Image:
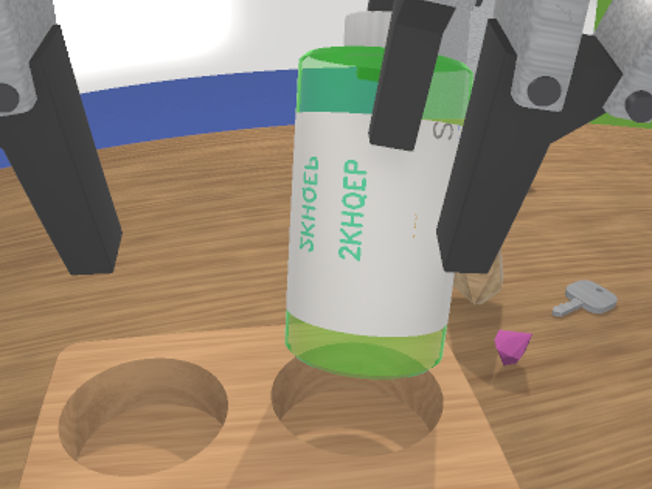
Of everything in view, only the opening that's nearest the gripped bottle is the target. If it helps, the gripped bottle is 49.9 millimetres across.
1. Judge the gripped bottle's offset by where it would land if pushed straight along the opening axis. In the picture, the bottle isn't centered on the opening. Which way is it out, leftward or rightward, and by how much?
Rightward, 1 mm

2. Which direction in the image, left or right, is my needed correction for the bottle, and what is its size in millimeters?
Left, 1 mm

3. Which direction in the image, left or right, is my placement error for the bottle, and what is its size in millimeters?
Right, 1 mm

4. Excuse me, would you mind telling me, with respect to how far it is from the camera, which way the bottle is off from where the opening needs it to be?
Too far from the camera

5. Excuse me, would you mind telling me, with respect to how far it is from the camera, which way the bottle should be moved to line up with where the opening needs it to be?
Nearer the camera

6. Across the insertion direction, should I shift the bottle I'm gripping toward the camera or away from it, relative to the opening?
I should shift it toward the camera.

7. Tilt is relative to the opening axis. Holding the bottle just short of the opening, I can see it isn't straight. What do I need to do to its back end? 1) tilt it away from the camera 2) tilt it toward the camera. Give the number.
2

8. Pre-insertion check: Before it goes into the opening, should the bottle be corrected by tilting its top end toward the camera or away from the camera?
Its top end should be tilted 16° toward the camera.

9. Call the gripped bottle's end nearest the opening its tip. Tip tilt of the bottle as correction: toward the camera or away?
As correction, the tip should be tilted 16° away from the camera.
